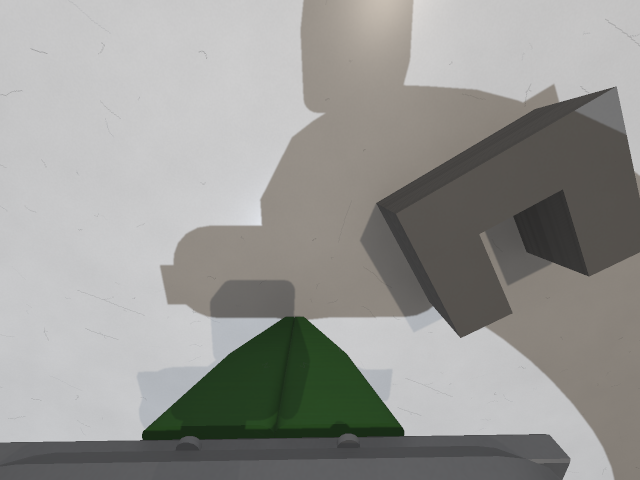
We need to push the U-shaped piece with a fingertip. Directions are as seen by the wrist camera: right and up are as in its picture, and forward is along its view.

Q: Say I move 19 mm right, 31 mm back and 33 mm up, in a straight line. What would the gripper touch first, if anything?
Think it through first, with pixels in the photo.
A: Path of the gripper's tip: (295, 324) to (339, 262)
Height above the table: 8 mm to 29 mm
Nothing is in the way.
Answer: Nothing
